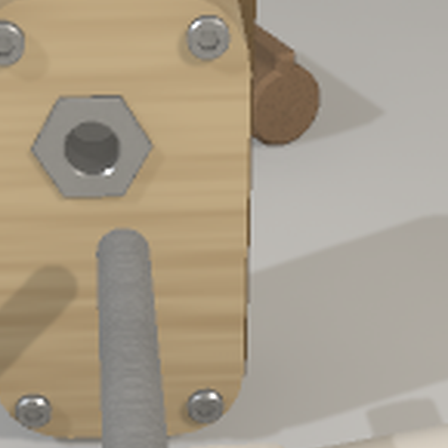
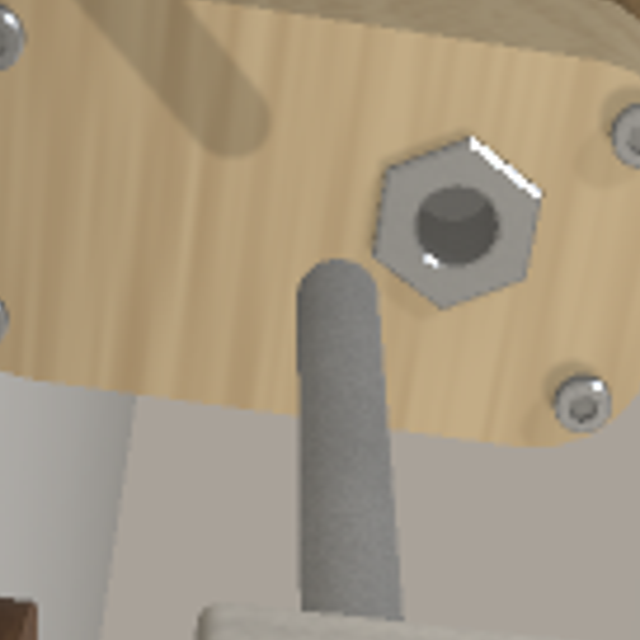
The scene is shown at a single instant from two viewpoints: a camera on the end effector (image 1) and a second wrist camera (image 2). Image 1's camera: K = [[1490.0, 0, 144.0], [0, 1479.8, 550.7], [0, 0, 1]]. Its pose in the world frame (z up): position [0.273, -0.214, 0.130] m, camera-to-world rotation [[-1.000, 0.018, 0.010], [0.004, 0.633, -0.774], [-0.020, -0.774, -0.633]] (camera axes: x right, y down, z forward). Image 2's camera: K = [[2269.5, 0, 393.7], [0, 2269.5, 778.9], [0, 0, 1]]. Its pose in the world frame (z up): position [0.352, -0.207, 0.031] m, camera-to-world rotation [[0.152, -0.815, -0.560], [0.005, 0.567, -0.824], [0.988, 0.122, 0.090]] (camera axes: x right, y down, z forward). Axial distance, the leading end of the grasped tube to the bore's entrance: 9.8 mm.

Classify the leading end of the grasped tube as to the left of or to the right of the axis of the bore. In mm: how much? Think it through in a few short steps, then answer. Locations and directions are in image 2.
Tip at (337, 297), bore at (456, 228)
Gap along the axis ≈ 9.8 mm
Pushed straight in, it lands at (339, 251)
Its miss has a component of 117.4 px left
Scale that way ≈ 11.46 px/mm
Offset = 117.4 / 11.46 = 10.2 mm
=> 10.2 mm left
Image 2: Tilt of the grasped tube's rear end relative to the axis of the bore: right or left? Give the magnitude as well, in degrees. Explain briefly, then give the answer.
Tip at (337, 297)
30 mm back along its center line: (345, 473)
If it were straight, that would be at (330, 464)
The difference has a component of 15.1 px right
At about 13.64 px/mm, that's 15.1 / 13.64 = 1.1 mm
Its rear end leans asin(1.1 / 30) = 2° that way, so its tip points left
=> 2° right
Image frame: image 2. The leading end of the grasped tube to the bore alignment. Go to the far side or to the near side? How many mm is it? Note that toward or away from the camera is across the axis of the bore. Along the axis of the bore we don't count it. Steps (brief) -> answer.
Image 2: tip at (337, 297), bore at (456, 228)
Image 1: tip at (123, 252), bore at (91, 150)
Let g be the gap along the axis, d the offset away from image 2's camera, and s the offset to the right in image 2
s ≈ -10.2 mm
In image 2 it looks 4.9 mm out along the axis: 0.37 g + 0.93 d + 0.06 s = 4.9
In image 1 it looks 12.7 mm out along the axis: 0.41 g - 0.2 d - 0.89 s = 12.7
Solving: g = 9.8 mm, d = 2.0 mm
=> 2.0 mm to the near side
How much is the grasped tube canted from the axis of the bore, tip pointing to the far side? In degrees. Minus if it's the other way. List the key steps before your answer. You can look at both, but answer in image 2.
Tip at (337, 297)
30 mm back along its center line: (345, 473)
If it were straight, that would be at (330, 464)
The difference has a component of 9.0 px to the far side
At about 12.18 px/mm, that's 9.0 / 12.18 = 0.7 mm
Its rear end leans asin(0.7 / 30) = 1° that way, so its tip points to the near side
=> -1
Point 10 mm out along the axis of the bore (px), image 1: (91, 183)
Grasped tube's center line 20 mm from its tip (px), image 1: (127, 326)
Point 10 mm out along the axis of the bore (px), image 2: (459, 274)
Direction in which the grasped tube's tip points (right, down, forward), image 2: [-0.04, -0.60, 0.80]
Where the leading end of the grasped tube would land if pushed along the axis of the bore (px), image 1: (122, 218)
